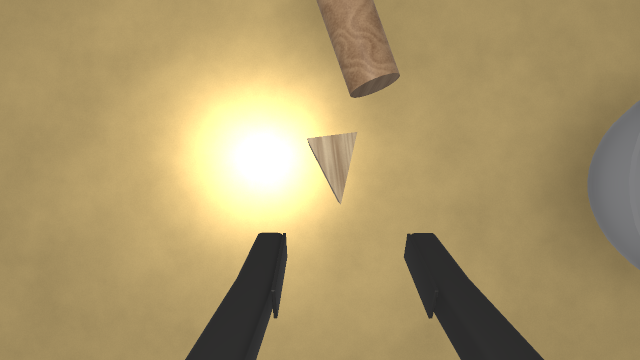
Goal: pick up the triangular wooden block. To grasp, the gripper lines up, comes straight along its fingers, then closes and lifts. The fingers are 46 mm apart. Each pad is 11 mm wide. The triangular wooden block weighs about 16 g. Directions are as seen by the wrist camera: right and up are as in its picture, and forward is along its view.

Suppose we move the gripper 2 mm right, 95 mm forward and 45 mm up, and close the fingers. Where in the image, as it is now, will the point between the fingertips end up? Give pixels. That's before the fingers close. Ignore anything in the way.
(336, 152)

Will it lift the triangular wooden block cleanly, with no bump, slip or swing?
Yes.
